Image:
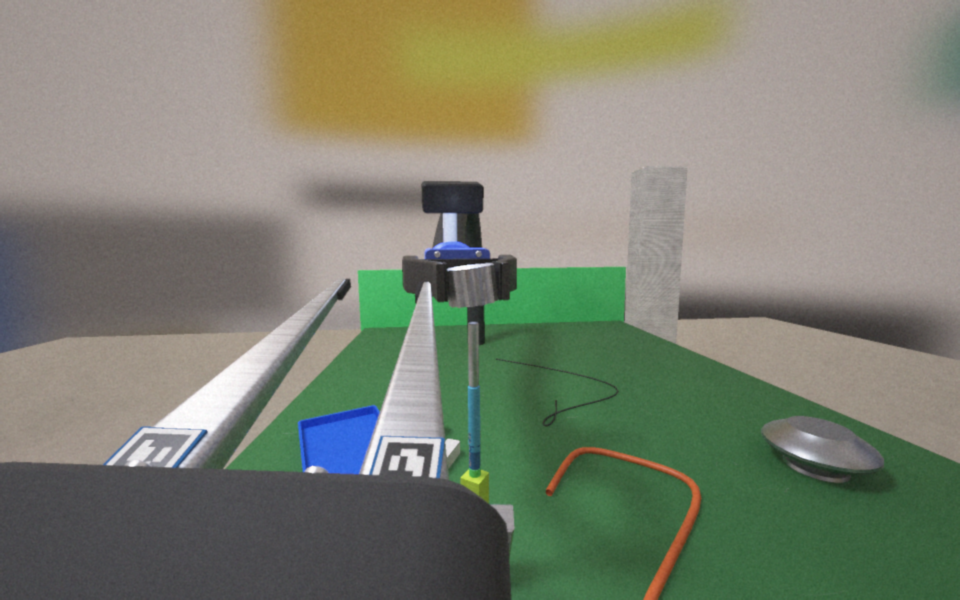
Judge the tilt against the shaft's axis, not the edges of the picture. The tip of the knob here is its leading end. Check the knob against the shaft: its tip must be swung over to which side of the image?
Left

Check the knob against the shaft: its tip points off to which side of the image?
Right

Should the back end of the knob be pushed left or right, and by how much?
Right, 6.7°
